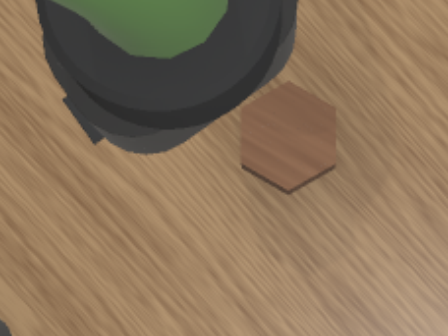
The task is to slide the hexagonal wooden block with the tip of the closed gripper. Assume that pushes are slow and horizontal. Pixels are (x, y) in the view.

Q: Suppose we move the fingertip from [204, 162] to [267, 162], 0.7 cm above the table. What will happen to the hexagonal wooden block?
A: It slides, and turns counterclockwise by about 30° (seen from above).
